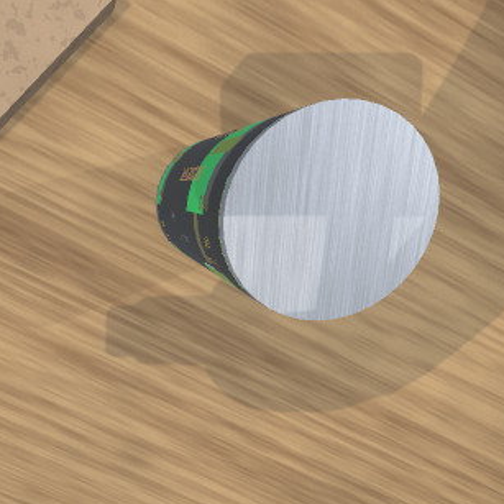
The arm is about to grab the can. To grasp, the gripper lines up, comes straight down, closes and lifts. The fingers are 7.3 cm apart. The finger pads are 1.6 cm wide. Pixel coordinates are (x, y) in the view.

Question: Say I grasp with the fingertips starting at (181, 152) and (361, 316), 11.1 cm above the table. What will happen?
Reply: It's held firmly, and lifts cleanly.
